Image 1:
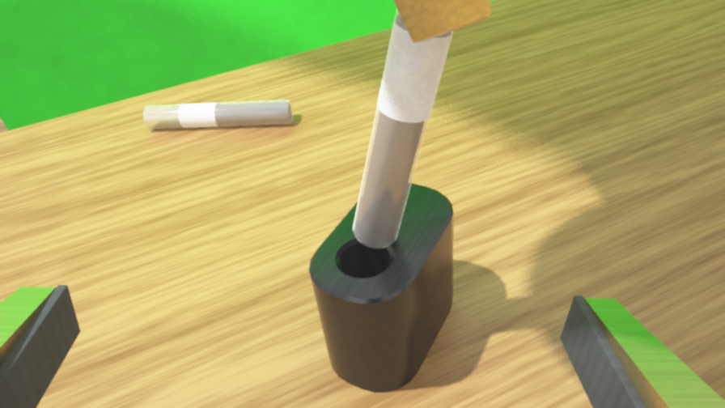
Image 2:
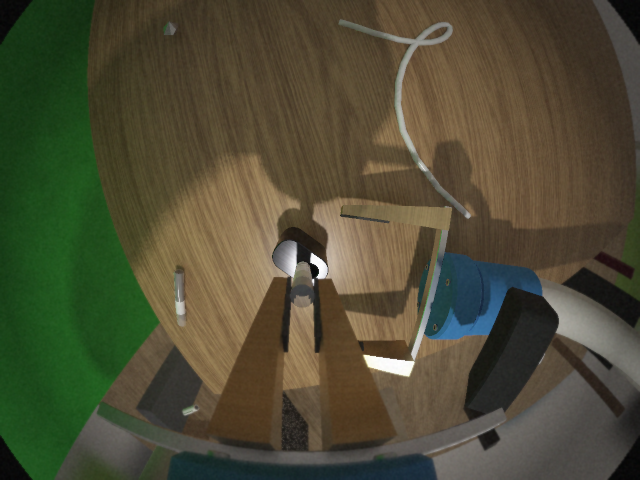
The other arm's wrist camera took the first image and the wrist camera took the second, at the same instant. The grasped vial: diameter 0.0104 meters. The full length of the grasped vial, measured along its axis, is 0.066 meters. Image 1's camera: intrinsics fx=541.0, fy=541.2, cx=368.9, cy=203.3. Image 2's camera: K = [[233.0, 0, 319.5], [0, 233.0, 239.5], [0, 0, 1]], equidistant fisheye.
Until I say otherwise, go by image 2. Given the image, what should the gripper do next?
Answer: Swing the grasped vial's back end 15° away from the camera, pivoting on its leading end. Move the grasped vial 4.9 mm right and 2.8 mm away from the camera. Then push it straight in.
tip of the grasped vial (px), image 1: x=374, y=234
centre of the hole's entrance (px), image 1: x=364, y=256
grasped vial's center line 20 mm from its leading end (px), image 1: x=391, y=163
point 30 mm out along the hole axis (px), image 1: x=349, y=143
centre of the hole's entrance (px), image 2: x=309, y=271
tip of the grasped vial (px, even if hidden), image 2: x=302, y=268
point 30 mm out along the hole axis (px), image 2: x=309, y=293
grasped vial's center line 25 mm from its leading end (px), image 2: x=302, y=276
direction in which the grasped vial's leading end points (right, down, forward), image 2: [-0.07, -0.05, 1.00]
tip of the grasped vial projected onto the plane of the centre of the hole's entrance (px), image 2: x=303, y=267
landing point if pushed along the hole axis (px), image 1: x=375, y=240
